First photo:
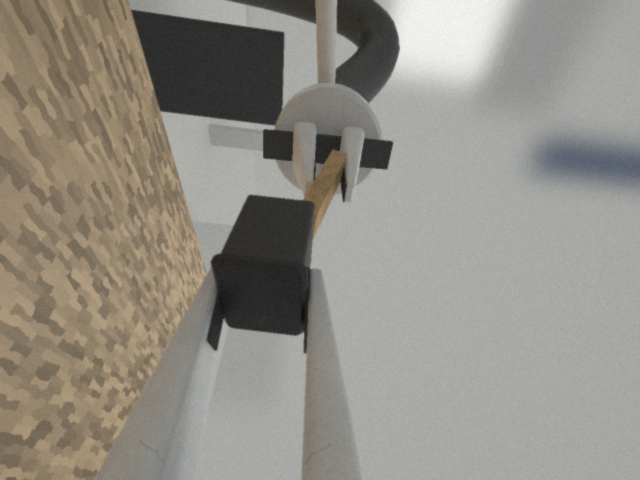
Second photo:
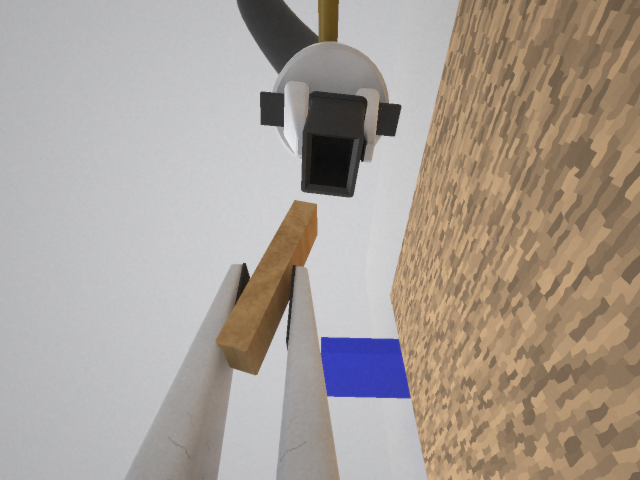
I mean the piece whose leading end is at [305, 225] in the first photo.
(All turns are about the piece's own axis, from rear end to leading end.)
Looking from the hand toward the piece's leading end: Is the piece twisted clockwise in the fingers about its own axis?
no
